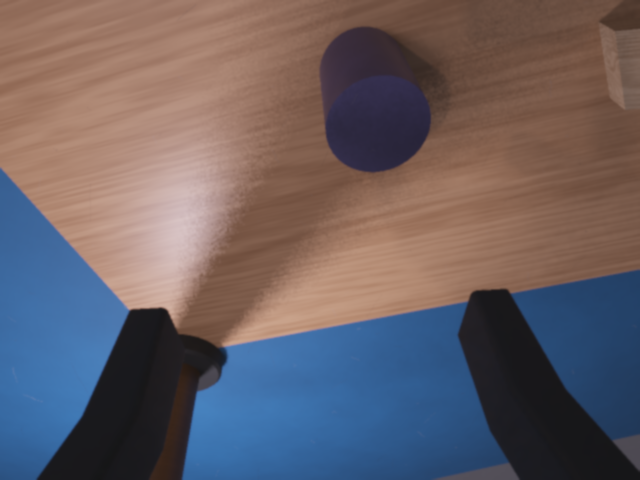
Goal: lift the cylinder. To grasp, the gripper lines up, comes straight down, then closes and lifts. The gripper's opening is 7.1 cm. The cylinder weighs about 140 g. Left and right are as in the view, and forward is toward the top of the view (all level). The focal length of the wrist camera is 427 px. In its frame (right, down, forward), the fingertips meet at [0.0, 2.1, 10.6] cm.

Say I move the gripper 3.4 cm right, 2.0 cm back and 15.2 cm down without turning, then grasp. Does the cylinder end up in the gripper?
Yes

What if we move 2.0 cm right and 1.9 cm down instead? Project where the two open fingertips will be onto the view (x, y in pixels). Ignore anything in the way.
[263, 272] and [515, 259]

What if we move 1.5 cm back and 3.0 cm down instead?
[207, 281] and [425, 269]

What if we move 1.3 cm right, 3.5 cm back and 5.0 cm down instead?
[258, 274] and [439, 265]

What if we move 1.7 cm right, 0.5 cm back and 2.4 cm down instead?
[256, 272] and [493, 259]
